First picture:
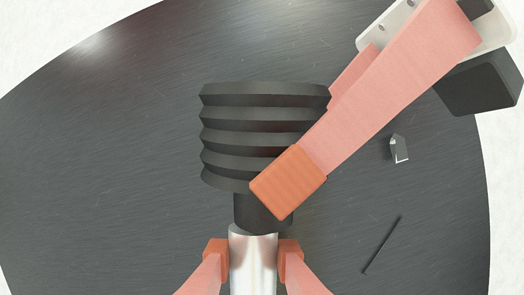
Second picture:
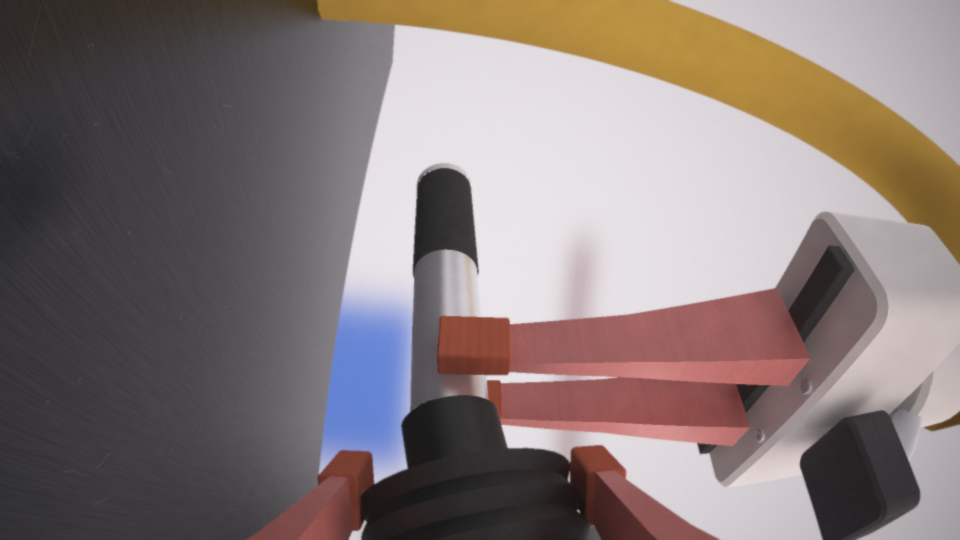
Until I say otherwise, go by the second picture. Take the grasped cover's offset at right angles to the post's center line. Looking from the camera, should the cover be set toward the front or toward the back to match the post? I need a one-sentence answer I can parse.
It should be set toward the back.
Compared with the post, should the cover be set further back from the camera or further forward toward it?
Further back
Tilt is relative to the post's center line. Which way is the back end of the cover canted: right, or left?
It's canted right.
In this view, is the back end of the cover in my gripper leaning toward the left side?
No
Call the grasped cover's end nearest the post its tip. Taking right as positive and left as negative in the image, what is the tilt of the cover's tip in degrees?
-9°
